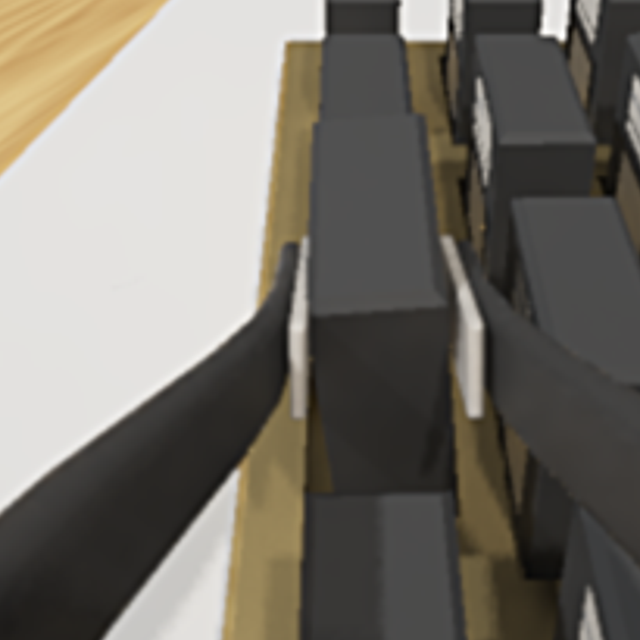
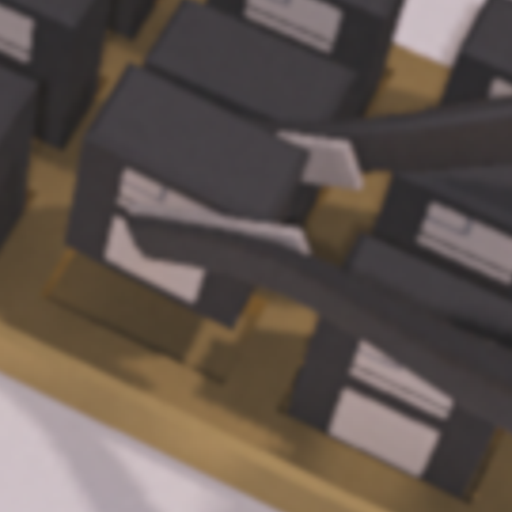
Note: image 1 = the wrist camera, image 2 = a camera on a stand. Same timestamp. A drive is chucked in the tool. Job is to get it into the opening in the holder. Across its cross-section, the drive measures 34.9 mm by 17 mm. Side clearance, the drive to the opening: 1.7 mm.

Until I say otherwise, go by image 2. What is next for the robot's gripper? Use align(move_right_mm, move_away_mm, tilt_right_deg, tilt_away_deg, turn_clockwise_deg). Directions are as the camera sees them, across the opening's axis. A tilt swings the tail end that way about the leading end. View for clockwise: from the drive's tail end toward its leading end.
align(-0.8, -3.9, -2, 6, 0)

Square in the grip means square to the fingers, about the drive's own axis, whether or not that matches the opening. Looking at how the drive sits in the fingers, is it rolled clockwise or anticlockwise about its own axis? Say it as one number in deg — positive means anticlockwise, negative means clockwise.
0
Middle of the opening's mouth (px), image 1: (368, 458)
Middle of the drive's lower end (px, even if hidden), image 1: (394, 414)
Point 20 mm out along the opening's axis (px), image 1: (370, 369)
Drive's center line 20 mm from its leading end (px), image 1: (385, 326)
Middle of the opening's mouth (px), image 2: (154, 298)
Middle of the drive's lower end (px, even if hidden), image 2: (167, 255)
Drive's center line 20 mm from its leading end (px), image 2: (180, 207)
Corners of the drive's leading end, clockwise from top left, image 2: (108, 187), (260, 264), (227, 324), (73, 245)
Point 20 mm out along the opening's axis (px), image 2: (165, 242)
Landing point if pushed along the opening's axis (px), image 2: (161, 282)
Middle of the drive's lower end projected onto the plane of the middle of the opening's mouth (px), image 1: (393, 456)
